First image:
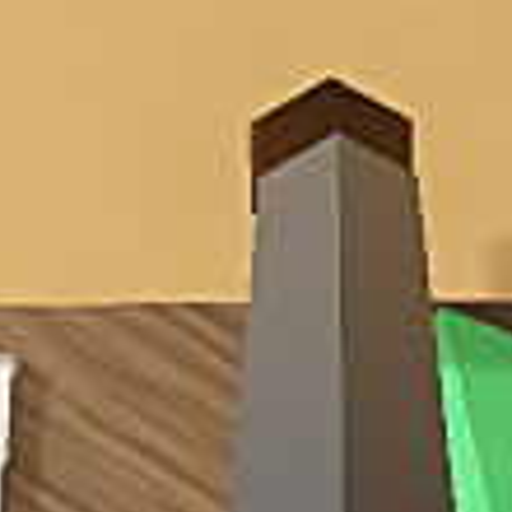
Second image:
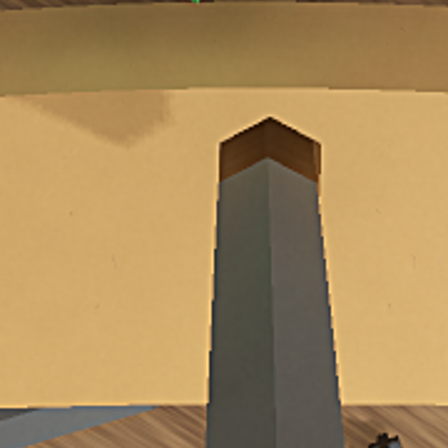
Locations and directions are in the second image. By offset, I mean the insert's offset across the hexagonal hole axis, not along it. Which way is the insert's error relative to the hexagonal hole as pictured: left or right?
Left

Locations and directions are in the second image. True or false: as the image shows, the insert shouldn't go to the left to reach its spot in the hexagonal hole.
True

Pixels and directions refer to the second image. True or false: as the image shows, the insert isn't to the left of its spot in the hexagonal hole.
False
